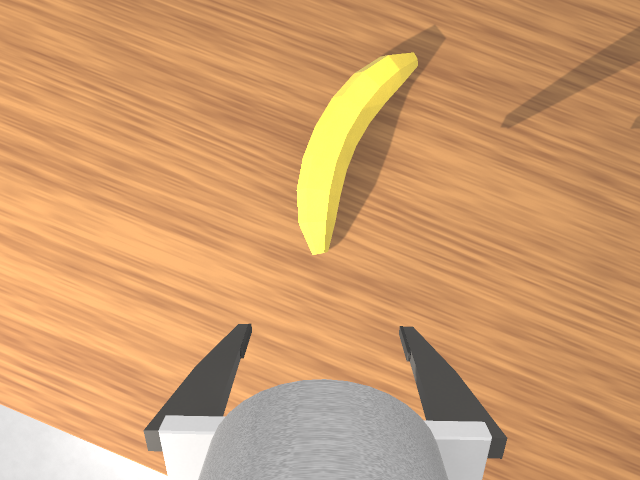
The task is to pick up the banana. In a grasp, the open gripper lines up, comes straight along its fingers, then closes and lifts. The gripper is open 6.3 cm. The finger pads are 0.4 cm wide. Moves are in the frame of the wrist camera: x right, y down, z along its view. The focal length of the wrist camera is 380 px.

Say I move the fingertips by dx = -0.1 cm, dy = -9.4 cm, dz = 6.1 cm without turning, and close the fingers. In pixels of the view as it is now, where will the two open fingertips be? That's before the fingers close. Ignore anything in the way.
(268, 143) and (375, 144)

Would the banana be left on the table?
Yes.
